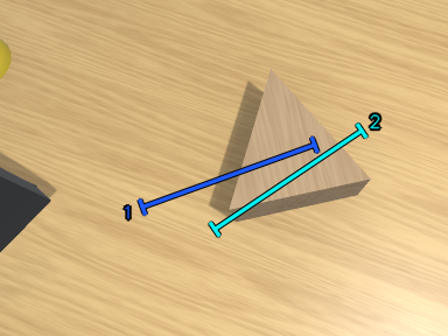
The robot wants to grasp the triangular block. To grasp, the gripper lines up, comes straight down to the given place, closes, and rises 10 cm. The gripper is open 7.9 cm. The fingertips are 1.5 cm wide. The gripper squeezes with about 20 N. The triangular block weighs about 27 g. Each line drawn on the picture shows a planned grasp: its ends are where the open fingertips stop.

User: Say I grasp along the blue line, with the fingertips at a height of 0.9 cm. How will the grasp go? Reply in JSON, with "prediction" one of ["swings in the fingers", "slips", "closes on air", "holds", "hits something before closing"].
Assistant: {"prediction": "hits something before closing"}
